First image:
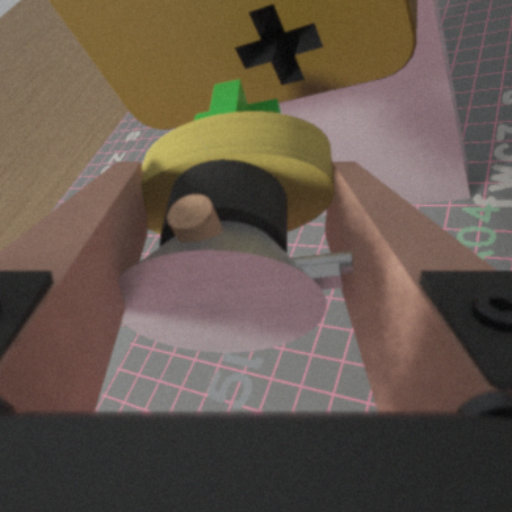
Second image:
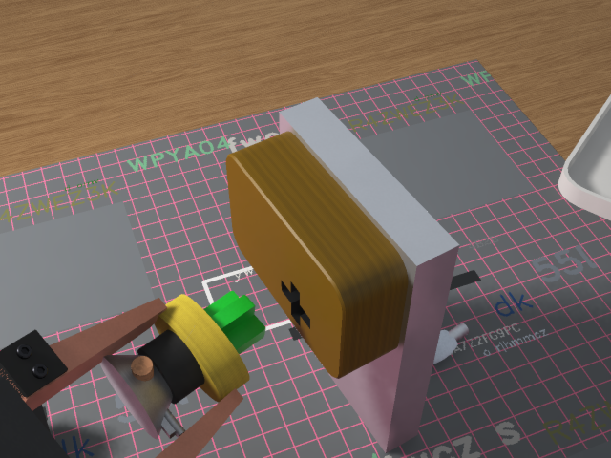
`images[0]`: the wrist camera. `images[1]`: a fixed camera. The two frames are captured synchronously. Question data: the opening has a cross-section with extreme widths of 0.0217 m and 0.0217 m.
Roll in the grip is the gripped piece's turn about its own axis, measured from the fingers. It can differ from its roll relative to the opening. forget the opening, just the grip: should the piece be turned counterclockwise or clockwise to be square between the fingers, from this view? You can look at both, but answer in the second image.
clockwise

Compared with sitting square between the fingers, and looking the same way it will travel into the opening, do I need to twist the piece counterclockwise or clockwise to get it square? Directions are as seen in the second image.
clockwise

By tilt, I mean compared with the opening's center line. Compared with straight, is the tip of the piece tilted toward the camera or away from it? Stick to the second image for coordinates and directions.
The tip is tilted 5° away from the camera.

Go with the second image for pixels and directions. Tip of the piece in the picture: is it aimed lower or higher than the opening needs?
higher

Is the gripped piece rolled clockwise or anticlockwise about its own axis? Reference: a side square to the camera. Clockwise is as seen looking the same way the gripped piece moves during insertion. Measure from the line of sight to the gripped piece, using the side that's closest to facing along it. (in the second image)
anticlockwise

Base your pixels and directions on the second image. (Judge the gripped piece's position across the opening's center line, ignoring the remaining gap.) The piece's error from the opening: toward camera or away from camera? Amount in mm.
Away from camera, 11.9 mm.

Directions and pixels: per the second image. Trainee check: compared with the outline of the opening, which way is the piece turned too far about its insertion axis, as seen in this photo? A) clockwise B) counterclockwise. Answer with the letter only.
A

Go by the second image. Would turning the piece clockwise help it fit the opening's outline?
No.
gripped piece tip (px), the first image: [239, 116]
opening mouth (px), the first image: [277, 47]
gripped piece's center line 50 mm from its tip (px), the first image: [219, 279]
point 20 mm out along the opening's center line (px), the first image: [261, 95]
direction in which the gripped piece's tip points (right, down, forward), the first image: [0.08, -0.72, 0.69]
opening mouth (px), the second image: [295, 304]
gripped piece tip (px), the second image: [249, 312]
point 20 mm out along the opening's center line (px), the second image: [249, 326]
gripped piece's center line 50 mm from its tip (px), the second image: [141, 387]
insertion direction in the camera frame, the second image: [0.86, -0.38, 0.34]
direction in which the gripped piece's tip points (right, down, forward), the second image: [0.75, -0.50, 0.43]
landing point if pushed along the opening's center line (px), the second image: [282, 296]
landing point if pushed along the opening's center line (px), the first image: [252, 81]
